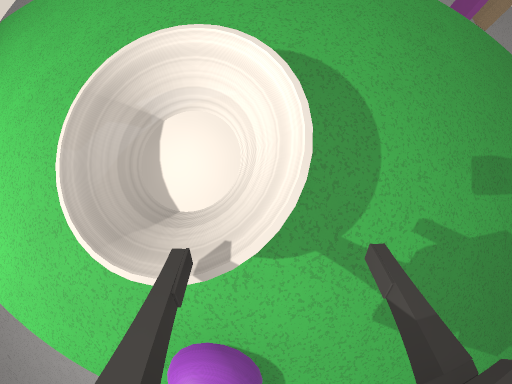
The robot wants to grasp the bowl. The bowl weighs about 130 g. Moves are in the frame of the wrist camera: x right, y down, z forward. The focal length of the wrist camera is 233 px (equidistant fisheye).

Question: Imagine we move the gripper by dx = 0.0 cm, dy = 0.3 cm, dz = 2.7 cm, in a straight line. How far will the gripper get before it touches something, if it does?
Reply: About 0.6 cm
